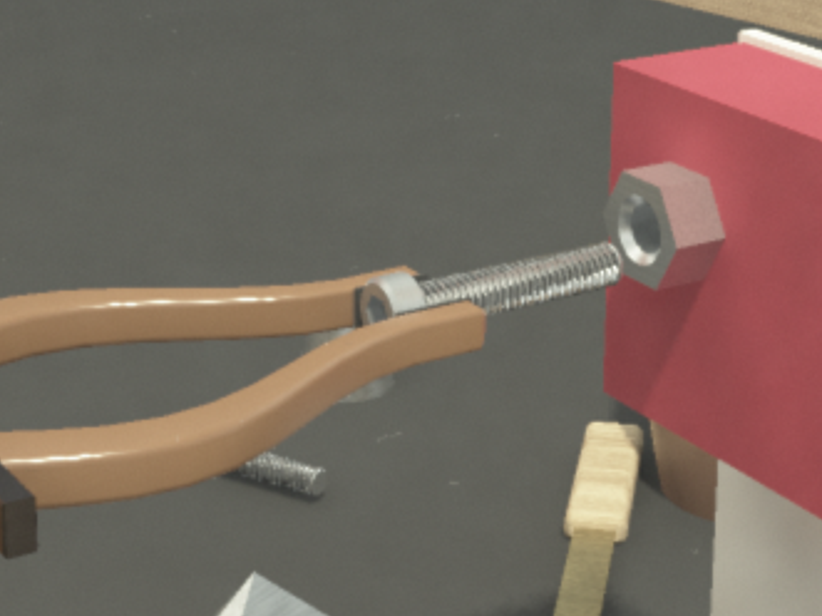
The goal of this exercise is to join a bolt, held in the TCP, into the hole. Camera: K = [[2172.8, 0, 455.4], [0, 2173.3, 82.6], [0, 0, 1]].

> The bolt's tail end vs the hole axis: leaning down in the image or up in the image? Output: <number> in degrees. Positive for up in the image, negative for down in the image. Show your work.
Tip at [609, 263]
50 mm back along its center line: [414, 307]
If it were straight, that would be at [412, 306]
The difference has a component of 1.7 px down in the image
At about 4.91 px/mm, that's 1.7 / 4.91 = 0.3 mm
Its tail end leans asin(0.3 / 50) = 0° that way
Final answer: 0
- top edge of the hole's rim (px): [633, 204]
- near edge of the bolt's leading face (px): [622, 261]
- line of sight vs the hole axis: 55 degrees
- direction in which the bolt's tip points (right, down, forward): [0.84, -0.13, 0.53]
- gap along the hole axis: 10.4 mm
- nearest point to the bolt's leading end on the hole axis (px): [600, 238]
